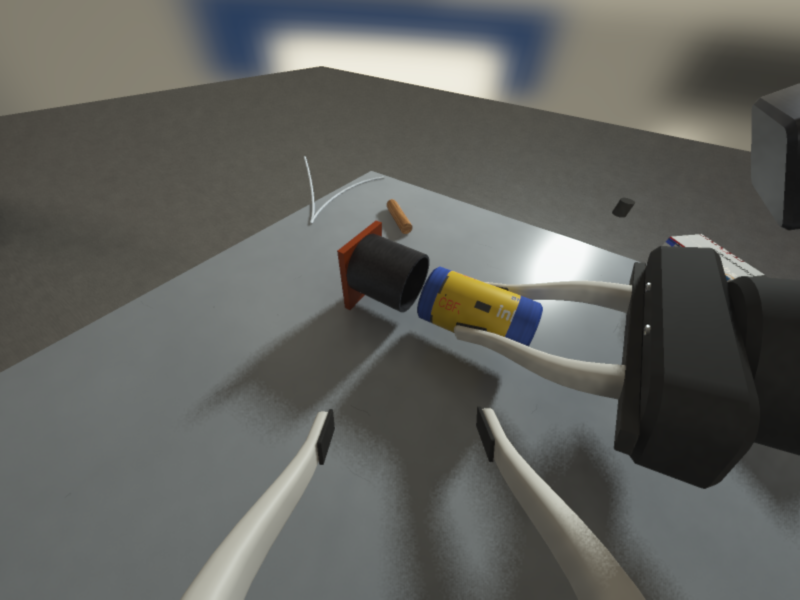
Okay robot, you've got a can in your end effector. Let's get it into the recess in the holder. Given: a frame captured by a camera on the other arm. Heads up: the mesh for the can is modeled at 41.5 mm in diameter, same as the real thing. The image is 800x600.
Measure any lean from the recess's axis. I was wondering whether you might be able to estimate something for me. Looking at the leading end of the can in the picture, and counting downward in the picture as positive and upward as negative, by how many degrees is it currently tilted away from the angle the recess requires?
+2°

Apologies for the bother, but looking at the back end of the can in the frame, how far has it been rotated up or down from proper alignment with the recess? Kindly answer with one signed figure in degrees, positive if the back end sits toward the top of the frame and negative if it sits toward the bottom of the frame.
+2°

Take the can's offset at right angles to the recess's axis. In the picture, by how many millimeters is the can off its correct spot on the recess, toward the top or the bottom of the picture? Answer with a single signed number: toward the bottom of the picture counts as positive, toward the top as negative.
+1 mm
